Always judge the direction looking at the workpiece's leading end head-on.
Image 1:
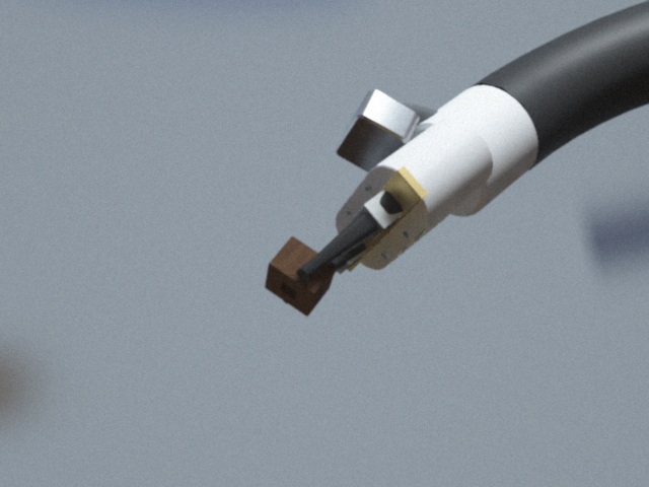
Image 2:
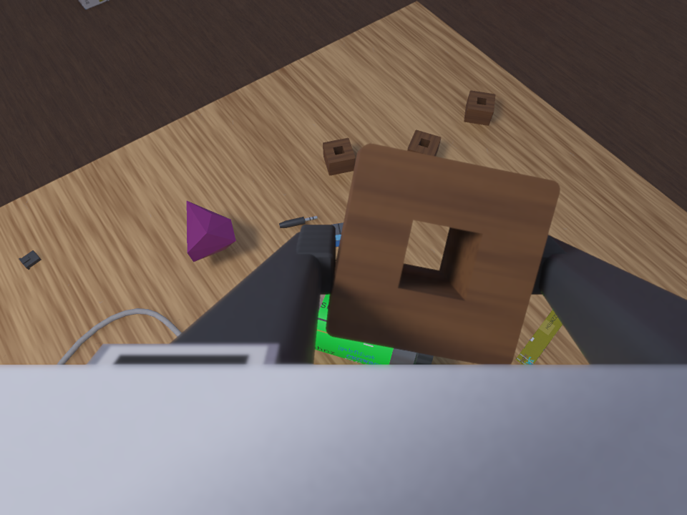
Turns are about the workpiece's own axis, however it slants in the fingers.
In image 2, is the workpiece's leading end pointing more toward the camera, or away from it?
Away
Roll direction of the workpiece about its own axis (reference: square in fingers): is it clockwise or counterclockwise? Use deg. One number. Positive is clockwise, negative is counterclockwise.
-11
